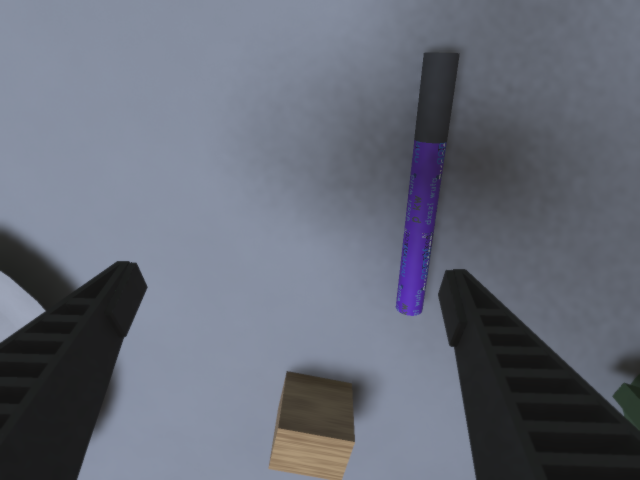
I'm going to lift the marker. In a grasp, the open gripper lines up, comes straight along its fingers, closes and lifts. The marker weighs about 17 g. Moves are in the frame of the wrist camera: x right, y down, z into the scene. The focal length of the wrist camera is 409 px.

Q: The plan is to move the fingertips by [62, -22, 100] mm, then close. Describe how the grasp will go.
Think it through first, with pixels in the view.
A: Open fingertips: [348, 214] and [504, 217]
Their height above the table: 22 mm
Way in: clear.
Between the pads: nothing. They close 4 mm short of it.
Answer: The fingers miss it, and close on air.

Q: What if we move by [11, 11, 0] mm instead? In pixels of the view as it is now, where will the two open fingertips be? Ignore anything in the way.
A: [182, 314] and [481, 322]

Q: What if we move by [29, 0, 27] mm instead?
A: [266, 267] and [505, 273]

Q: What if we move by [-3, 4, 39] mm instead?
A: [181, 277] and [400, 282]
